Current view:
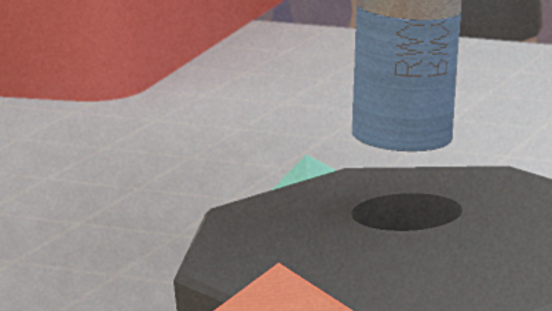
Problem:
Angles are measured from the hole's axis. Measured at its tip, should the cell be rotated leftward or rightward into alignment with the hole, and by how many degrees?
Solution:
Rightward, 6°
